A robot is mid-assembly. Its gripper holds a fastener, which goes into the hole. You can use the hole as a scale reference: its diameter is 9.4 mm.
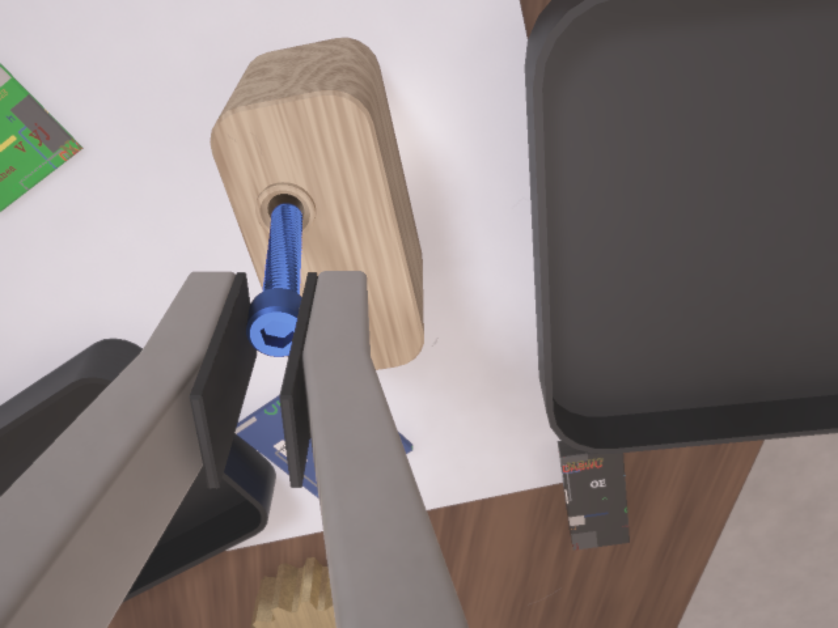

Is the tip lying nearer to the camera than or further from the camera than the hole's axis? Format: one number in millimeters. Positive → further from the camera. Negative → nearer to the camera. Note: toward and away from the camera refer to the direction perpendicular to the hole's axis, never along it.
-0.4
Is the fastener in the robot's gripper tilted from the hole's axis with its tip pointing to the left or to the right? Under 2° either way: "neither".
left
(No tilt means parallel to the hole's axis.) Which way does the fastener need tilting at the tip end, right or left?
Right
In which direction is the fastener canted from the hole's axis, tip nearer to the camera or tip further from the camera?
further
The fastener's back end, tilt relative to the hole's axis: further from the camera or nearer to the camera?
nearer
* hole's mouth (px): [285, 213]
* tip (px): [287, 216]
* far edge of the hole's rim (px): [280, 228]
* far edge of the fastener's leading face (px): [283, 229]
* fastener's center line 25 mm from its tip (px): [283, 267]
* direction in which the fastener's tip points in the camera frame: [-0.10, -0.56, 0.82]
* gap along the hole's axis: 2.2 mm
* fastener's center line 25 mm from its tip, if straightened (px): [272, 267]
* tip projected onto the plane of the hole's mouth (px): [288, 212]
